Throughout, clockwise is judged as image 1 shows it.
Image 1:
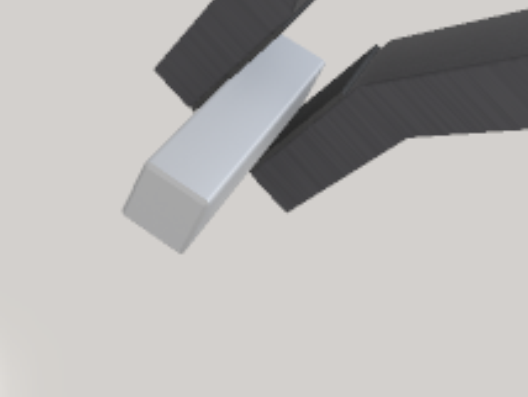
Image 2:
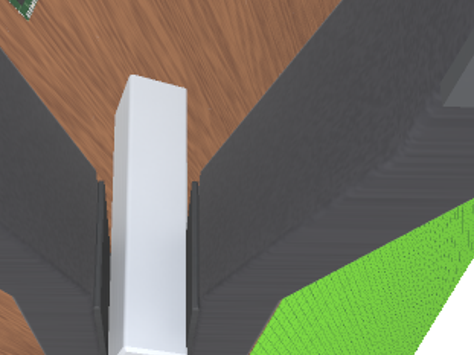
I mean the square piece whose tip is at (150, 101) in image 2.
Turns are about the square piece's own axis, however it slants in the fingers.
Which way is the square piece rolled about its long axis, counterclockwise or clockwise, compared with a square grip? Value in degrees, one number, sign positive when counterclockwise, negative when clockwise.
18
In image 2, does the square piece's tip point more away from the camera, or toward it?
Away
